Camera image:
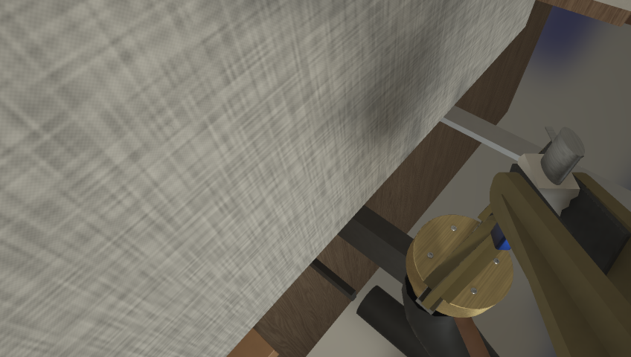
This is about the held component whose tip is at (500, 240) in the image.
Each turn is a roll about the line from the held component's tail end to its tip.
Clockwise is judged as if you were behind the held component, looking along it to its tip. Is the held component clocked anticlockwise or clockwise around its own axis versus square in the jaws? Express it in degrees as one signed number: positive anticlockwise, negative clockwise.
-1
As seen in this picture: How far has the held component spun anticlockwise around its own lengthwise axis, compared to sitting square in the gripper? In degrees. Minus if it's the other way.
-1
